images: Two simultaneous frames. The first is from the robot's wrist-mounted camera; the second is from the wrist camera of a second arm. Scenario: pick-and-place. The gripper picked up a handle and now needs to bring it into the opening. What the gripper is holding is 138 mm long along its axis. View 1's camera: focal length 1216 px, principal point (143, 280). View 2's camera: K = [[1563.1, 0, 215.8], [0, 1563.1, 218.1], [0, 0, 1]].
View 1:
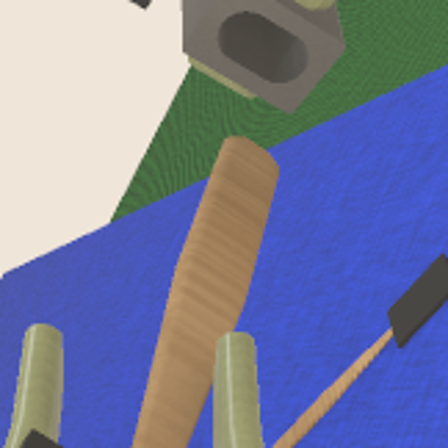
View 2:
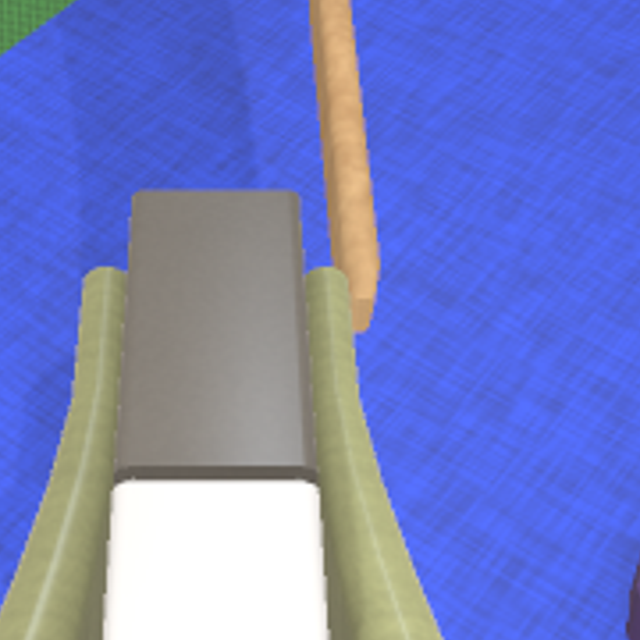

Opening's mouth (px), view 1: (263, 48)
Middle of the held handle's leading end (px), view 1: (253, 149)
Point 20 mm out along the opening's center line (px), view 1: (269, 108)
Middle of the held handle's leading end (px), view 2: (360, 315)
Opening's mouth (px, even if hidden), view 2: (215, 280)
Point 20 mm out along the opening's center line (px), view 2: (215, 163)
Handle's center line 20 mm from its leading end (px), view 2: (346, 172)
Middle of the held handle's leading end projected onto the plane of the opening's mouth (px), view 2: (363, 343)
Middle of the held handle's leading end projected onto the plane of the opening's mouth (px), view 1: (252, 136)
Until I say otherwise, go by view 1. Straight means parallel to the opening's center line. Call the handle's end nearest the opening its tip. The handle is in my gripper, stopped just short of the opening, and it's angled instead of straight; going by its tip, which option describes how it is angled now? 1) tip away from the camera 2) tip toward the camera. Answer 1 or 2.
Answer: 1
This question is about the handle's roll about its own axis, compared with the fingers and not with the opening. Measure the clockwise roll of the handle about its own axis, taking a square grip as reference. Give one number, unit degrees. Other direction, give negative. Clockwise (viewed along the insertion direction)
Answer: 29.1
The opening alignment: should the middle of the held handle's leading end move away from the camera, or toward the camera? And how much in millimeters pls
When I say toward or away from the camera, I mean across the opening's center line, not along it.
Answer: 18.0 mm toward
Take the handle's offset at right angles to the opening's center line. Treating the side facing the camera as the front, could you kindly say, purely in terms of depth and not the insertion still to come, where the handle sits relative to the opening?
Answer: Behind it
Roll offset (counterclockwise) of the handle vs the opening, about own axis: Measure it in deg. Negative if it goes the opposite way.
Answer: 2.2
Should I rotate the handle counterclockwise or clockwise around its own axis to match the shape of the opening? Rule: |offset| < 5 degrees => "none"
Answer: none
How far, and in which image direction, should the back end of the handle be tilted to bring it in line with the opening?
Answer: 9.2° to the right
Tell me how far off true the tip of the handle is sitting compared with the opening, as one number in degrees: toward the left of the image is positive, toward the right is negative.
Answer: -9.2°
